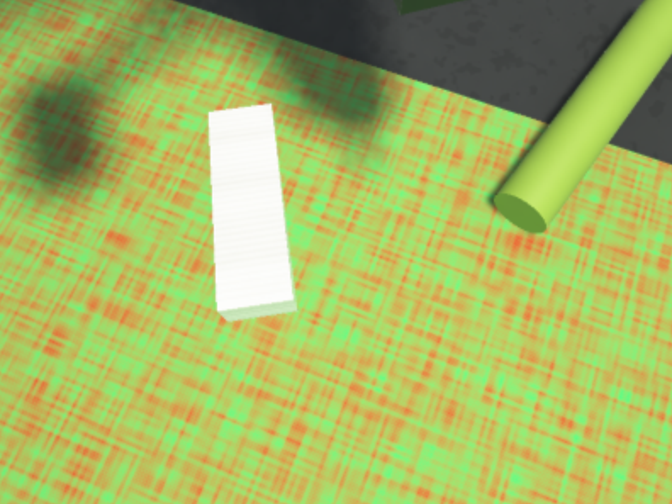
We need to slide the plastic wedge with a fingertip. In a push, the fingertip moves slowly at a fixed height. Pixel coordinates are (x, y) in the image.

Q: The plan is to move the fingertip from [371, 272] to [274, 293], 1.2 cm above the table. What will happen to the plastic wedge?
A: It slides, and turns clockwise by about 20° (seen from above).
